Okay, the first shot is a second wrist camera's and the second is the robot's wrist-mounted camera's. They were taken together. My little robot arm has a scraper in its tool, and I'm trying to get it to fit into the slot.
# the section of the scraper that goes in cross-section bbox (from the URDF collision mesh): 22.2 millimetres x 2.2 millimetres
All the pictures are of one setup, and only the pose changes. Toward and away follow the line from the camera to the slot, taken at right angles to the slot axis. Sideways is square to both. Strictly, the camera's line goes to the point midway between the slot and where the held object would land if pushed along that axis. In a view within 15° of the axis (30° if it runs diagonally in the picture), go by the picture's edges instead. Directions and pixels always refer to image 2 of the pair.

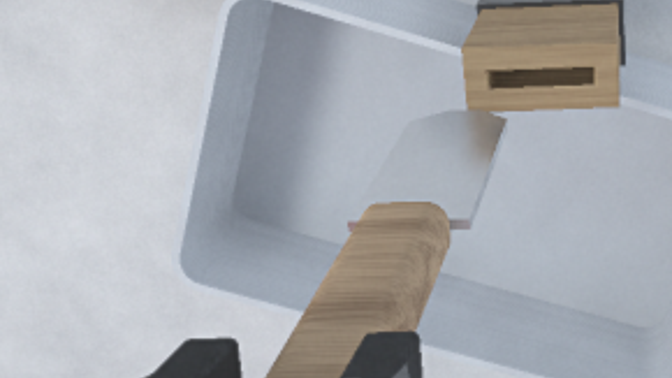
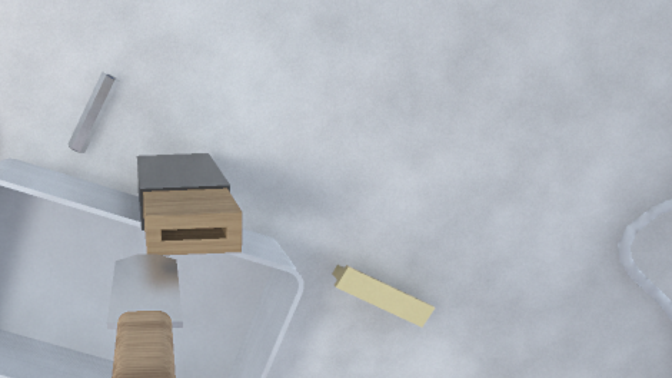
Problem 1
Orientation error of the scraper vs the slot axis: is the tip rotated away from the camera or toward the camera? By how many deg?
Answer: toward, 1.1°

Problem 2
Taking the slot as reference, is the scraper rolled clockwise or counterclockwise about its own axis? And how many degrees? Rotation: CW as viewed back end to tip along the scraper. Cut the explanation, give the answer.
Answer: 0.0°

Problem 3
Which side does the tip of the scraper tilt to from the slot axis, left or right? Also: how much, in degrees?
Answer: right, 2.4°

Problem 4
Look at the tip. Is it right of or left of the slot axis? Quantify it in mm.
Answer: left, 19.2 mm

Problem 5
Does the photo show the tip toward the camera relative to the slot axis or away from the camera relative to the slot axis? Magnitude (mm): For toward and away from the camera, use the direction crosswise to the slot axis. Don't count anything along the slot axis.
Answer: away, 3.9 mm

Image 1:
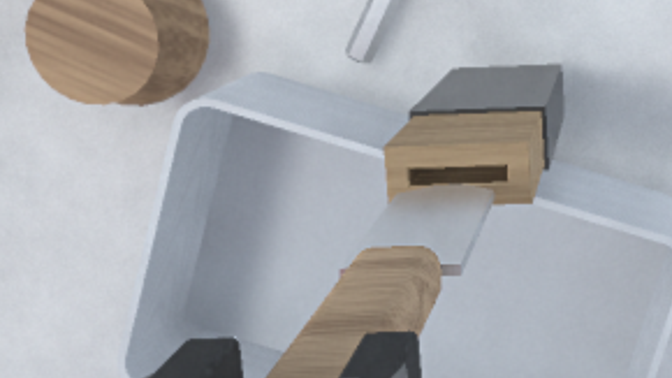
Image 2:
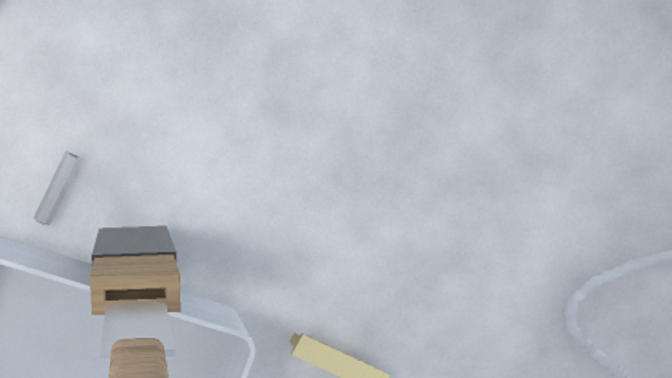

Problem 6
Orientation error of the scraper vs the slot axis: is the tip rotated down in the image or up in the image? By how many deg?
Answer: 0.0°

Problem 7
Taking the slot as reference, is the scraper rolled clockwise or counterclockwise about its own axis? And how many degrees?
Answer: 0.0°

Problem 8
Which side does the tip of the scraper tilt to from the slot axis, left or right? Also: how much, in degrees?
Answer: 0.0°

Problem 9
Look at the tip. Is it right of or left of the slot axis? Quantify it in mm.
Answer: 0.0 mm

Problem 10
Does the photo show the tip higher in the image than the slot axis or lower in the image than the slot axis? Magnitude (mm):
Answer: 0.0 mm

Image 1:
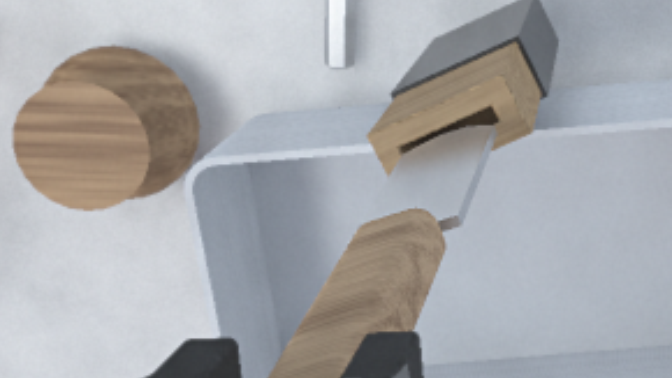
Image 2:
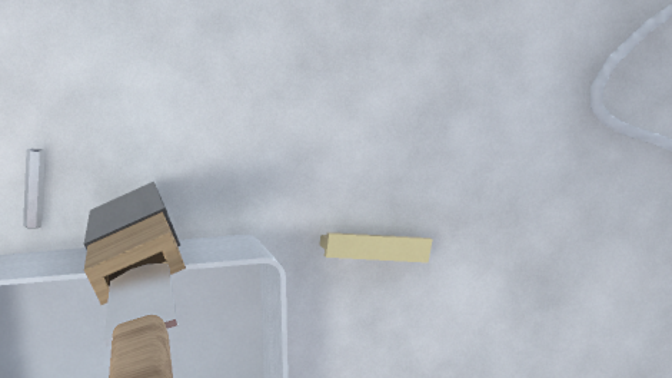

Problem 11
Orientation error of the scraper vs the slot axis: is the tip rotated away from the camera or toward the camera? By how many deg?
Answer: toward, 2.8°

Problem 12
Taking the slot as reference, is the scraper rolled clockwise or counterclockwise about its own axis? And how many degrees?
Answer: clockwise, 5.8°

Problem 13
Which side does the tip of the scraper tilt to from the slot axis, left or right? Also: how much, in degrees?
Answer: right, 2.3°

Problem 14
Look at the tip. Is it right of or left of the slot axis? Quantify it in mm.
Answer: right, 1.8 mm

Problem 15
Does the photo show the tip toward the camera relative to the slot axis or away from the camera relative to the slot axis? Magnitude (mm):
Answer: toward, 0.8 mm

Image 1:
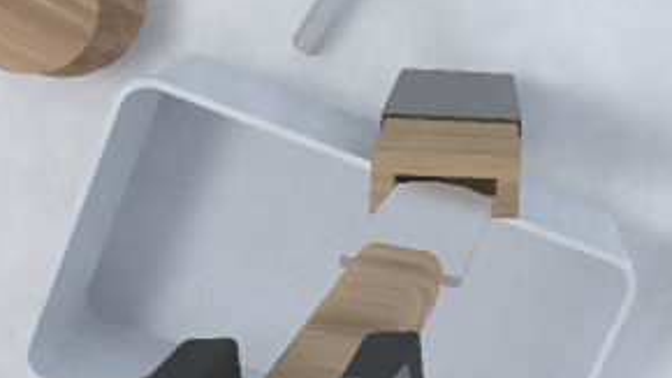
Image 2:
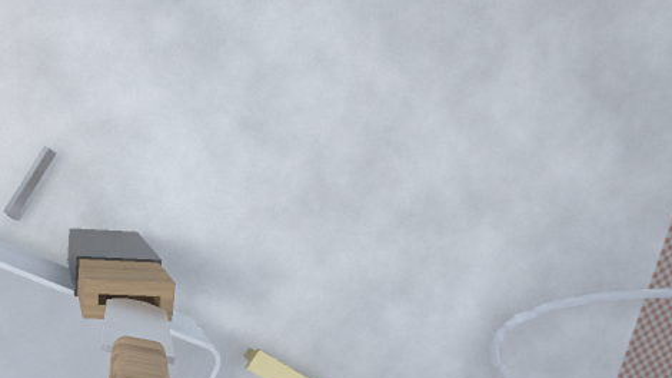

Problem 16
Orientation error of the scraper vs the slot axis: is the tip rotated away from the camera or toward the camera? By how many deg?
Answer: away, 3.5°

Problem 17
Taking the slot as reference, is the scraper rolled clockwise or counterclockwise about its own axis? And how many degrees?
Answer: clockwise, 6.8°

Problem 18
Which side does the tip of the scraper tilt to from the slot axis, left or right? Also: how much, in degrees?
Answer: right, 6.6°

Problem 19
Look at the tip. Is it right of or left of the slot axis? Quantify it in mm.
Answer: right, 2.1 mm

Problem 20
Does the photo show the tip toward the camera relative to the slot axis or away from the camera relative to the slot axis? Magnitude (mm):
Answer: toward, 0.5 mm
